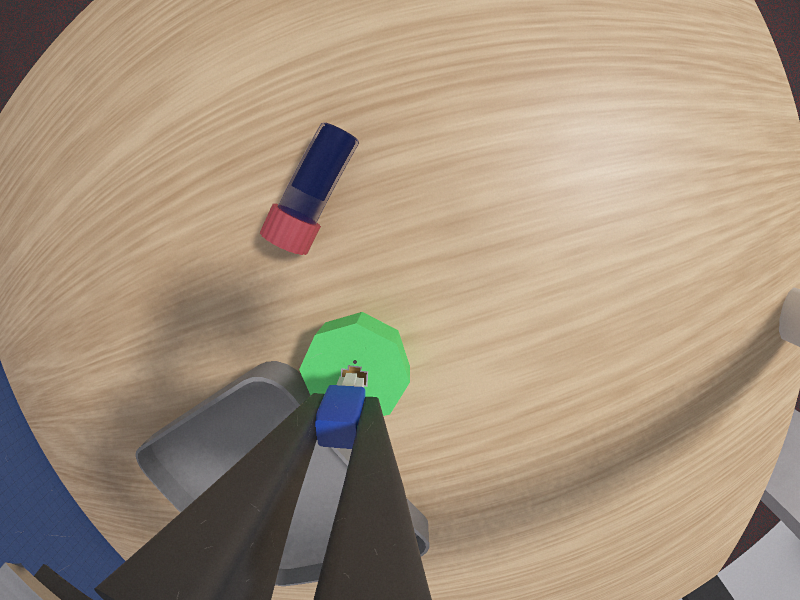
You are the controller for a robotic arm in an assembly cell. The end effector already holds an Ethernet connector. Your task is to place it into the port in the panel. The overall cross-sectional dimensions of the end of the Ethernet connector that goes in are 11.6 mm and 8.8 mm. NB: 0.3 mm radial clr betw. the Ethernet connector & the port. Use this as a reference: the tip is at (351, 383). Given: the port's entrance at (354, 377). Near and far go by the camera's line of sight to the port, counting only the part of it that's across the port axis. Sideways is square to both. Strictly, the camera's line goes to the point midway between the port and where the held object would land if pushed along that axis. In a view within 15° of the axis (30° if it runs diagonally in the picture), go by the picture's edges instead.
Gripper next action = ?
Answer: Roll the Ethernet connector 4° clockwise, as seen from its back end. Then push it straight in.
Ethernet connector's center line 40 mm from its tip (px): (337, 431)
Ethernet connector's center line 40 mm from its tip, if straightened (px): (335, 431)
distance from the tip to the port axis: 0.2 mm
